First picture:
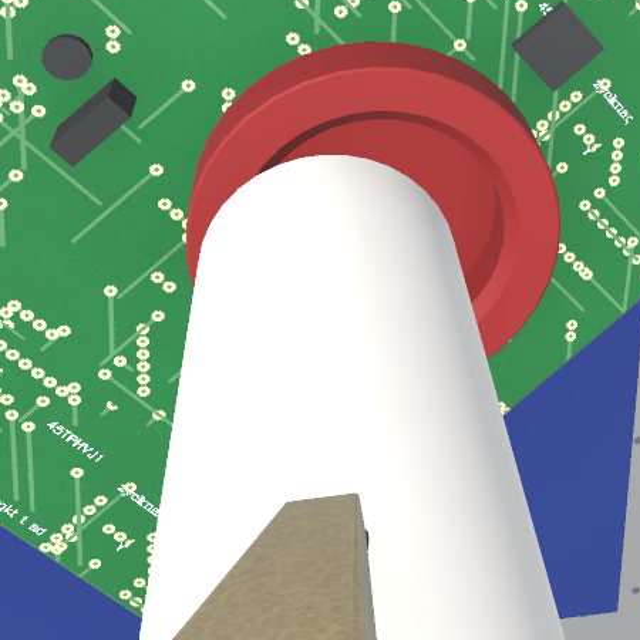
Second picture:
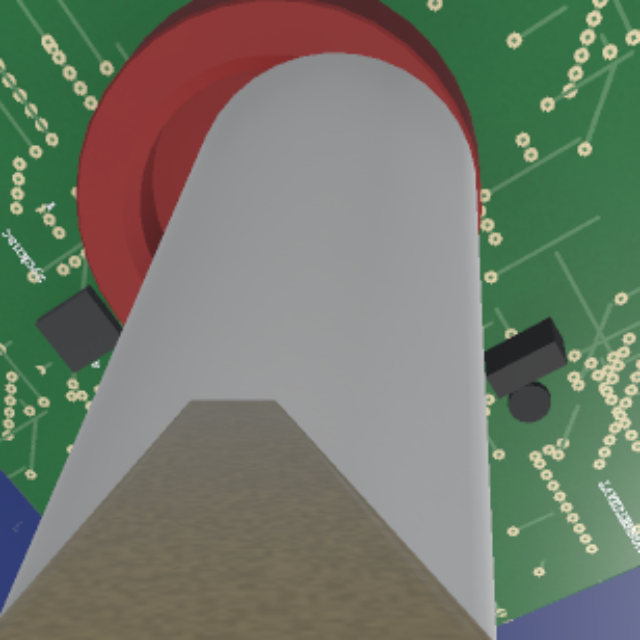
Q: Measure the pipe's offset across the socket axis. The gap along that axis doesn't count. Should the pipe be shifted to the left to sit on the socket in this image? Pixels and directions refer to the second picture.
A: Yes
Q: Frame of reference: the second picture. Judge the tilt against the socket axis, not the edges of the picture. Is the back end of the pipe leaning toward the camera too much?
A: No
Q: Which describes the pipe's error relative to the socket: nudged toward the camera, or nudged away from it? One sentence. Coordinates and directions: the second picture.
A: It's nudged toward the camera.
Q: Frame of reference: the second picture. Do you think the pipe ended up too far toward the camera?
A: Yes
